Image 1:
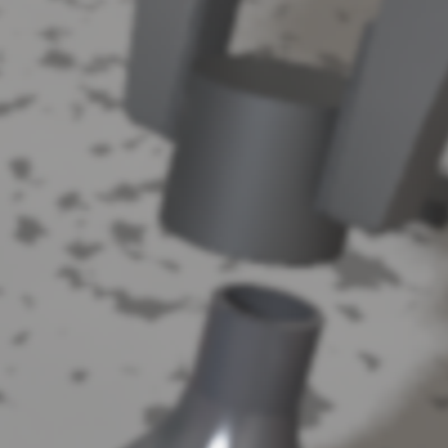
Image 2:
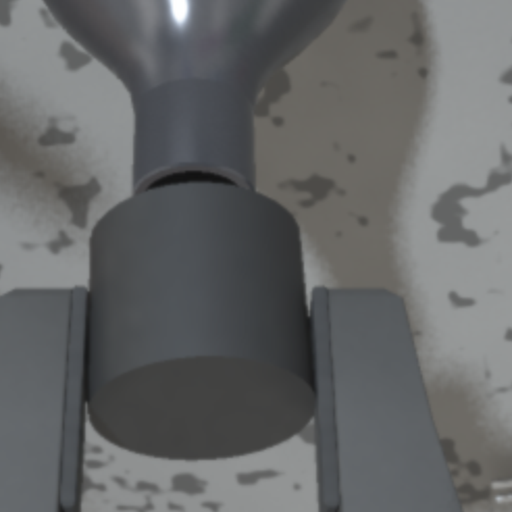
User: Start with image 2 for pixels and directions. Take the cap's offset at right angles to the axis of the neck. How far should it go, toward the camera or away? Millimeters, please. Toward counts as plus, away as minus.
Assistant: -5.4 mm

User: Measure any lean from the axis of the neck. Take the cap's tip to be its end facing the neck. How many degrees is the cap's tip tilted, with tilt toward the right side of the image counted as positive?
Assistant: -2.2°

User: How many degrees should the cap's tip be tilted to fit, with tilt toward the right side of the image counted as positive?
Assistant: 2.2°
